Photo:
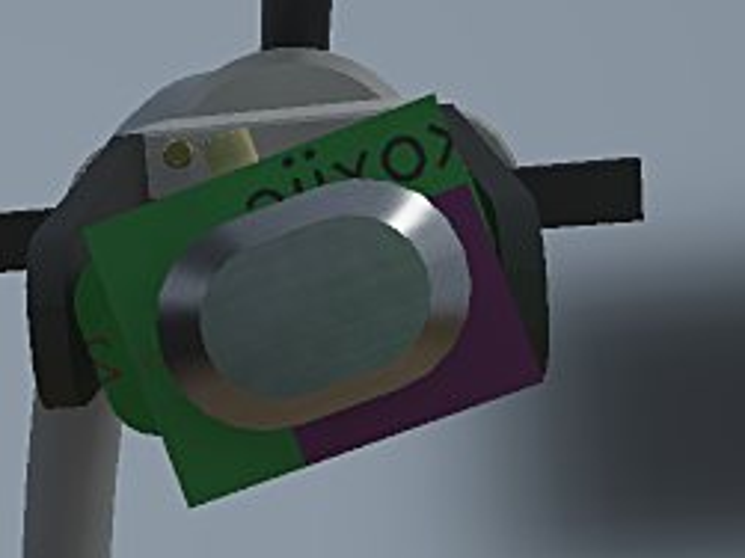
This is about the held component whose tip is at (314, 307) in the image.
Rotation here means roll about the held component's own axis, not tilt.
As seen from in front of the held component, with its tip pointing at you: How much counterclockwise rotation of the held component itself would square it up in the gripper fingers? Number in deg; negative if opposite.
-16

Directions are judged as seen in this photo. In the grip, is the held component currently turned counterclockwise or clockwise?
Counterclockwise

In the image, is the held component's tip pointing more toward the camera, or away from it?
Toward

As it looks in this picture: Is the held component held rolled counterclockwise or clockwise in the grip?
Counterclockwise

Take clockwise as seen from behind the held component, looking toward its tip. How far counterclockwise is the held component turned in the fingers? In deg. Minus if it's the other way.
-16
